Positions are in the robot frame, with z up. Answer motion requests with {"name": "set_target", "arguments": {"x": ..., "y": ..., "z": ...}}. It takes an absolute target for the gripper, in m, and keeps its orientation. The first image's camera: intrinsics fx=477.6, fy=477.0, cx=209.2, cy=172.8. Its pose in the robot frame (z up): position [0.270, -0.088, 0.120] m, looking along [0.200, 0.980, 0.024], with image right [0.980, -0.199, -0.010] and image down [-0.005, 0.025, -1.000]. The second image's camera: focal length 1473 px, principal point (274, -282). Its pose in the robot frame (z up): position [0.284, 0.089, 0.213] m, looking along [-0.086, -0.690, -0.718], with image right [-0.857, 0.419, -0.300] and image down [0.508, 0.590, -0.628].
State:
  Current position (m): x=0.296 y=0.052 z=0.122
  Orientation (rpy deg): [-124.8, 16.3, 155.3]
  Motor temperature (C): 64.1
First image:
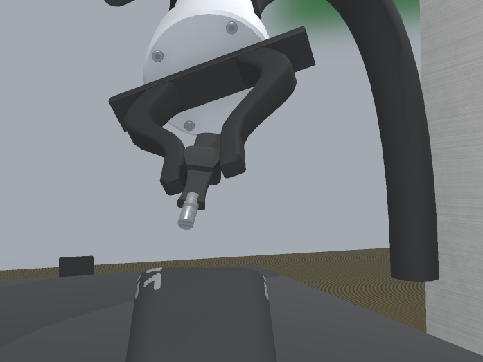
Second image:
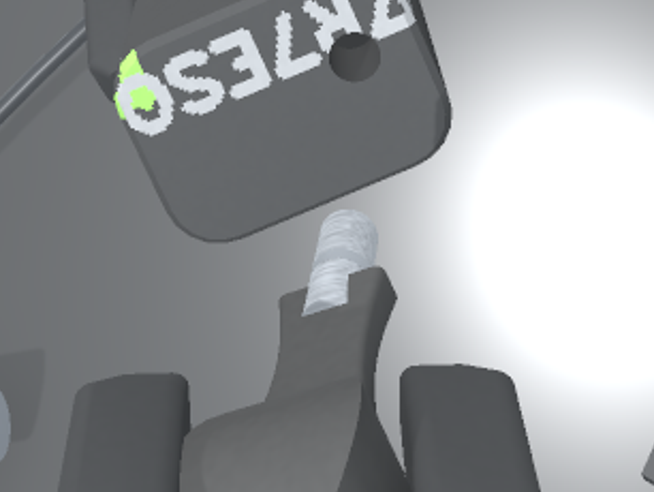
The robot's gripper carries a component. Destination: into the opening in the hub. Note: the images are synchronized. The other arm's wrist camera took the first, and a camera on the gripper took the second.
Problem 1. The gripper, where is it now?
x=0.296 y=0.052 z=0.122

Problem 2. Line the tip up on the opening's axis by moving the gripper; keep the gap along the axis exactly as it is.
{"name": "set_target", "arguments": {"x": 0.293, "y": 0.051, "z": 0.124}}

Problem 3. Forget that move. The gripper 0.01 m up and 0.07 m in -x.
{"name": "set_target", "arguments": {"x": 0.226, "y": 0.052, "z": 0.132}}
